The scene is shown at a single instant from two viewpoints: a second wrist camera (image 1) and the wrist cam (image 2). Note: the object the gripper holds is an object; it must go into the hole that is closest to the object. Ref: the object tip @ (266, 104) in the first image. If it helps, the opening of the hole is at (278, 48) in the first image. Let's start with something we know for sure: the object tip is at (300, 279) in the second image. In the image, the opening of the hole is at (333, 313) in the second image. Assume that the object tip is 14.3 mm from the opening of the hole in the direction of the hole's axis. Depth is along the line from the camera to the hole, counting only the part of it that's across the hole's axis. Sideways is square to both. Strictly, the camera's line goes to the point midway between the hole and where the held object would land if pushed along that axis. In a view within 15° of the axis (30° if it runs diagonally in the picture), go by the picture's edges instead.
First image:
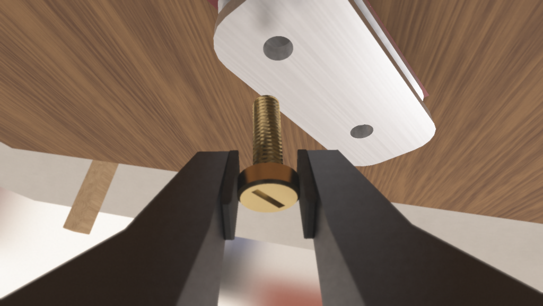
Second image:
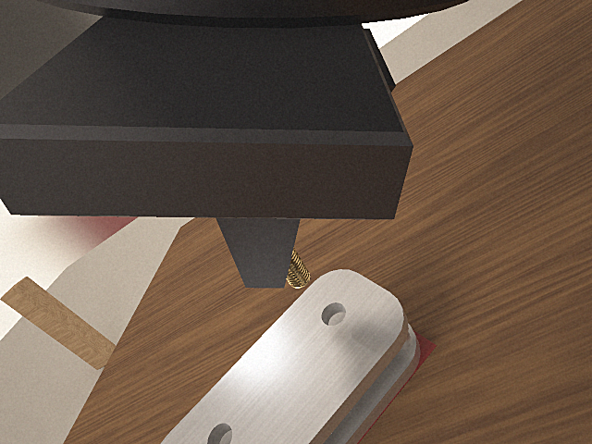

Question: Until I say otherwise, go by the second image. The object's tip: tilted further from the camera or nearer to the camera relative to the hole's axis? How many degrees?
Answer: further, 2 degrees

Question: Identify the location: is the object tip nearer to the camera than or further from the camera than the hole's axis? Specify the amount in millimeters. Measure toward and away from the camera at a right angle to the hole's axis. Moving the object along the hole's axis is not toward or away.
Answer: further, 4.2 mm

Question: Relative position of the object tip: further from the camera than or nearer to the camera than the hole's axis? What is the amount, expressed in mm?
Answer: further, 4.2 mm

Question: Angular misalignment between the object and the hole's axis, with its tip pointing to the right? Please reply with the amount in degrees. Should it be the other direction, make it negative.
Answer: -2
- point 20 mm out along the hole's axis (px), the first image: (280, 113)
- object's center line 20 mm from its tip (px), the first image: (268, 180)
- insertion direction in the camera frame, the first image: [-0.02, -0.82, 0.57]
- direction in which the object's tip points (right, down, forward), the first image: [-0.03, -0.79, 0.62]
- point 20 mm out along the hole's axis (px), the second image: (303, 271)
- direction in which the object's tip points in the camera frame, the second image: [0.36, 0.66, 0.66]
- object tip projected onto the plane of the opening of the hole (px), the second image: (321, 308)
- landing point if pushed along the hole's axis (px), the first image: (265, 60)
